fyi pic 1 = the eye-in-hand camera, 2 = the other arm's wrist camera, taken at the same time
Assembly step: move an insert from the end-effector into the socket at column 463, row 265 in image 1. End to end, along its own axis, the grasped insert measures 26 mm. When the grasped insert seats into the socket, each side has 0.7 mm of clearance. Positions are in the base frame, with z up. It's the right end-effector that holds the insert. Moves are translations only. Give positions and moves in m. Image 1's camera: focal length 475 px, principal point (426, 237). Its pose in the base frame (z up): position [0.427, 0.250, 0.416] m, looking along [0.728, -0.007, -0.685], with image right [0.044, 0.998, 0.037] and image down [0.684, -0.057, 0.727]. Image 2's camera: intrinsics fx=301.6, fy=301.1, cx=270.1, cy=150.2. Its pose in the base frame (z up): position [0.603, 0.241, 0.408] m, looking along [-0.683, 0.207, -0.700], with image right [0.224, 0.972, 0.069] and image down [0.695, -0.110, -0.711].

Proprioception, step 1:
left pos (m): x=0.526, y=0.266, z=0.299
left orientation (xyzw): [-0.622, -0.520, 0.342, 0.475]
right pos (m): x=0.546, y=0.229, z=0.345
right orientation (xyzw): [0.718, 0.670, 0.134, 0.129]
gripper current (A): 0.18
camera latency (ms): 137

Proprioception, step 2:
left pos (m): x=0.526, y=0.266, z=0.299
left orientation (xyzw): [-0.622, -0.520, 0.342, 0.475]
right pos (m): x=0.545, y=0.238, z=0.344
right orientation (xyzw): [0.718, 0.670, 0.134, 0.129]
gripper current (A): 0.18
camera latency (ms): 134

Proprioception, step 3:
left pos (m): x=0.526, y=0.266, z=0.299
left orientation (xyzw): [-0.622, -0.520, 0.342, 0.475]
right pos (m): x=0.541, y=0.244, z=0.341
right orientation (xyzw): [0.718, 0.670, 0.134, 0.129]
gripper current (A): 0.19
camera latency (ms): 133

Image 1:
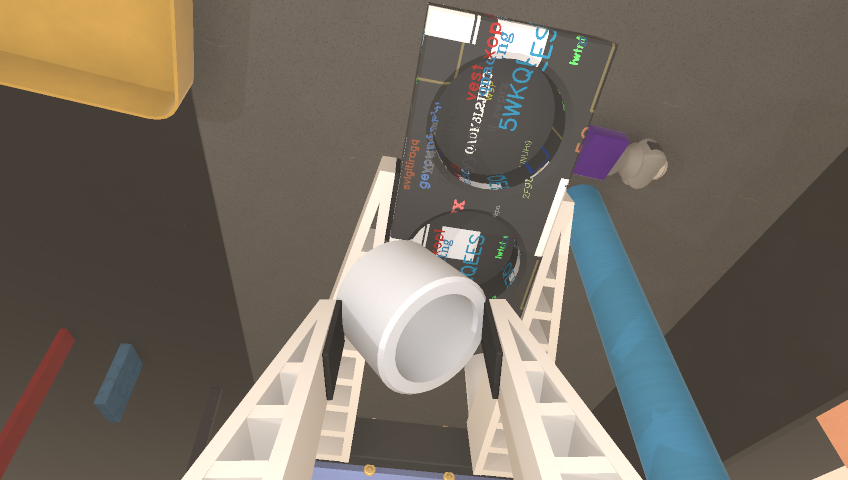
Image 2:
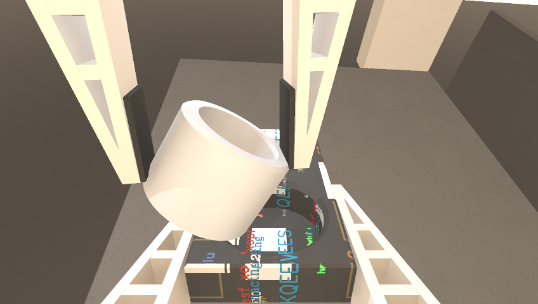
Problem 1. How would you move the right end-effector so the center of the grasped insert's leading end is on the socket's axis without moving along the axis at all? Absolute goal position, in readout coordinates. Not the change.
x=0.539, y=0.268, z=0.341
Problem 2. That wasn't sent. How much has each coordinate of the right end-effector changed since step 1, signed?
x=-0.005, y=0.015, z=-0.004
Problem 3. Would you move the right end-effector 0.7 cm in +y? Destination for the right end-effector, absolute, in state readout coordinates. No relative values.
x=0.541, y=0.251, z=0.341
